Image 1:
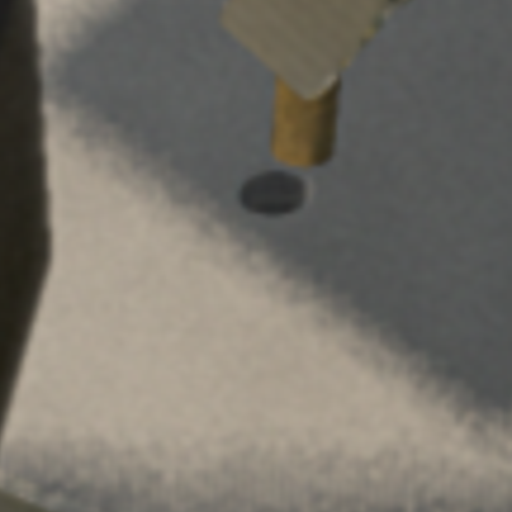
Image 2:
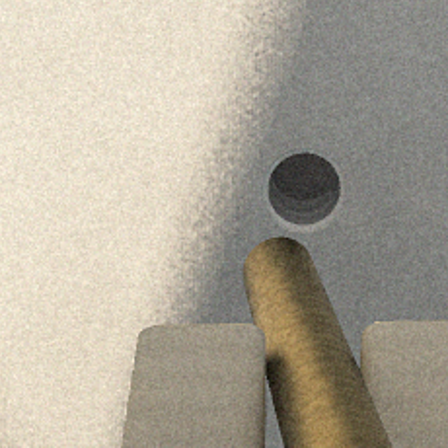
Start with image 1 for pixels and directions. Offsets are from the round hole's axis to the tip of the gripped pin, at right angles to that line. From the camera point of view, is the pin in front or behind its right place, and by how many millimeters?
In front, 4 mm
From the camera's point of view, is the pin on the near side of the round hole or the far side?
The near side.
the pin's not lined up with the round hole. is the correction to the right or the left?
to the left
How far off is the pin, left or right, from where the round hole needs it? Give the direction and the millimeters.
3 mm right
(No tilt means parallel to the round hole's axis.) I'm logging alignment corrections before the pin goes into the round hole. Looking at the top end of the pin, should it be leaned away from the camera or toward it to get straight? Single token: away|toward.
toward
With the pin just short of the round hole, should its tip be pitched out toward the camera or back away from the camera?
Back away from the camera
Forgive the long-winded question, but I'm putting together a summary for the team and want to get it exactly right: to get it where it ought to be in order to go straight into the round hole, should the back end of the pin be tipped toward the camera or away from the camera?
Toward
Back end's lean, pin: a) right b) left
a
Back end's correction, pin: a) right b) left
b
